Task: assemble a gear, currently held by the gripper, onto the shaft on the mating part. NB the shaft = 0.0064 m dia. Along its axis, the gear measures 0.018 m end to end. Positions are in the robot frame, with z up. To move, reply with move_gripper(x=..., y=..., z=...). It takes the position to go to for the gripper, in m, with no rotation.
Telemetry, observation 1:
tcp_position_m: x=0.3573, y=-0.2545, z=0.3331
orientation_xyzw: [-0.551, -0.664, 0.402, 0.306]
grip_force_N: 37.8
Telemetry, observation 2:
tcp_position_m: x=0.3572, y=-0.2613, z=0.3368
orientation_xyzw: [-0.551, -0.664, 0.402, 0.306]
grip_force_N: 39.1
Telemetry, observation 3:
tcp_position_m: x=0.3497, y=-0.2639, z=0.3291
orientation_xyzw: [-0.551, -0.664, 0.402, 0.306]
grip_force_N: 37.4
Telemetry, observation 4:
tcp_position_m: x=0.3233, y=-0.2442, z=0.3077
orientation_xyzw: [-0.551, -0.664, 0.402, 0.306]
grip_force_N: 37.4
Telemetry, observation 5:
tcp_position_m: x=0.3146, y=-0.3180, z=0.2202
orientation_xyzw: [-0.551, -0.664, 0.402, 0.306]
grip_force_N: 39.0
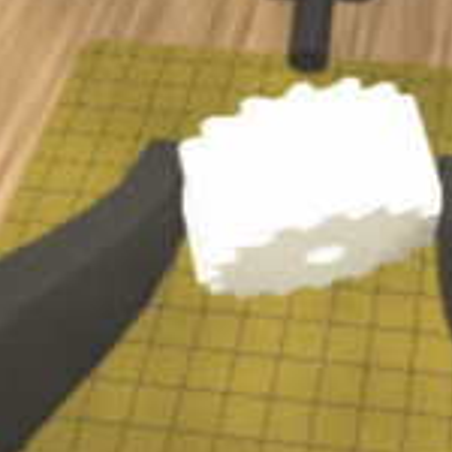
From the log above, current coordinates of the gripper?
x=0.3146, y=-0.3180, z=0.2202
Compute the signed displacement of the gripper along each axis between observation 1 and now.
x=-0.0427, y=-0.0635, z=-0.1129
